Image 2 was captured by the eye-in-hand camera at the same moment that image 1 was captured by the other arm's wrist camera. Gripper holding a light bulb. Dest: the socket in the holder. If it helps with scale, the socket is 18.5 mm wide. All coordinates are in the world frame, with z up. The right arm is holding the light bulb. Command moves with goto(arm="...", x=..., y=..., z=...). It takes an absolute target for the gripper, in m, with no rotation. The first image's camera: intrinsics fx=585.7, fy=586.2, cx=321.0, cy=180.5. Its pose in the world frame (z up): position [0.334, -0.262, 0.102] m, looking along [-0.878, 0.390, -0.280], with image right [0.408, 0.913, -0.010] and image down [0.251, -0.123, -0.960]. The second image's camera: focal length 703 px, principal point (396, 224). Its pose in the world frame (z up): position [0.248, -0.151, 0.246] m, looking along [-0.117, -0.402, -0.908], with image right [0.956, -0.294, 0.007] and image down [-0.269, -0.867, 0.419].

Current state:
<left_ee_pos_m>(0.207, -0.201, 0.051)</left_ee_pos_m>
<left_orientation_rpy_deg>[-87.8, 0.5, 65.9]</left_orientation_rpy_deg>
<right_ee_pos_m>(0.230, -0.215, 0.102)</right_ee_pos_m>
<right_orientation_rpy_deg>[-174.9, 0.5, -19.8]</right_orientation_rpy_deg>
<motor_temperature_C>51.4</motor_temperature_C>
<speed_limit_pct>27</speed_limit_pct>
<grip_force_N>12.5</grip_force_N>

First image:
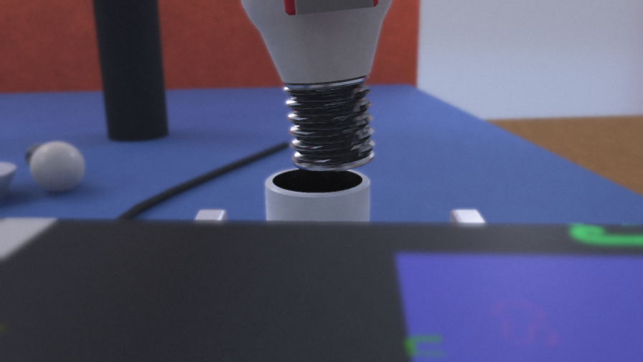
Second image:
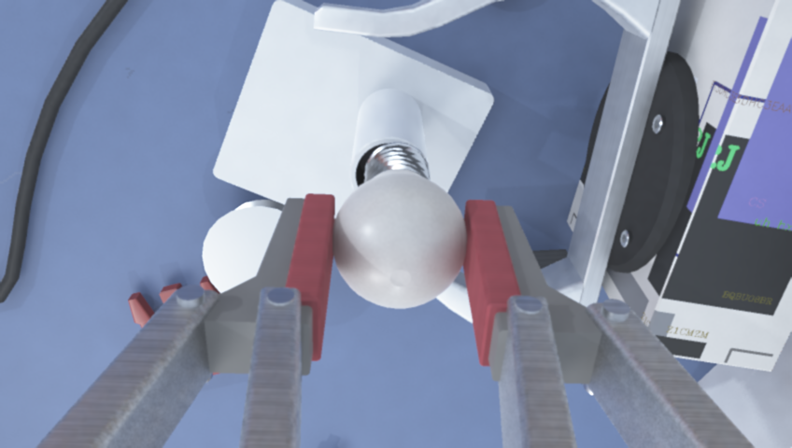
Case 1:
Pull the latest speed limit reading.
27%

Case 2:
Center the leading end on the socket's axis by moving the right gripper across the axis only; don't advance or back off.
goto(arm="right", x=0.227, y=-0.217, z=0.102)
